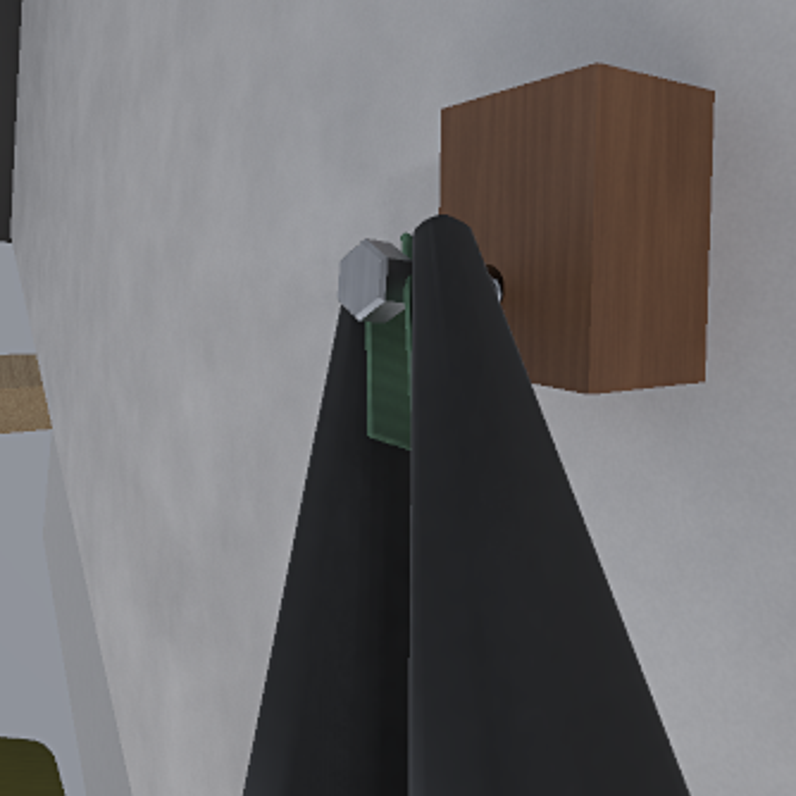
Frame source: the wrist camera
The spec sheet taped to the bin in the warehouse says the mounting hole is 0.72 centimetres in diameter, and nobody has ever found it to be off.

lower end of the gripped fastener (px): (487, 296)
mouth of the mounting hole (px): (488, 288)
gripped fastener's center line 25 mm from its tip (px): (362, 279)
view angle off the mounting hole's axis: 49 degrees
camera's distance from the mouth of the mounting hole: 11.0 cm
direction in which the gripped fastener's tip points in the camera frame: [0.76, 0.09, 0.64]

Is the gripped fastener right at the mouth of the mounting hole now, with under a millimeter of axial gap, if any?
yes
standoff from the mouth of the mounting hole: 0.6 mm
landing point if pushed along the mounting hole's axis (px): (490, 296)

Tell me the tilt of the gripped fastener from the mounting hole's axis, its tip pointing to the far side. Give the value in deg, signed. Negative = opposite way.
9

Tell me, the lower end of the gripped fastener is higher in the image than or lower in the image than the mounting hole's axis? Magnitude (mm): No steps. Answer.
lower, 1.2 mm

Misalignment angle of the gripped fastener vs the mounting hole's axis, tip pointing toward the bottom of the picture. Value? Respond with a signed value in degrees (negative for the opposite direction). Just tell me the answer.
5
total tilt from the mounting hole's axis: 10 degrees
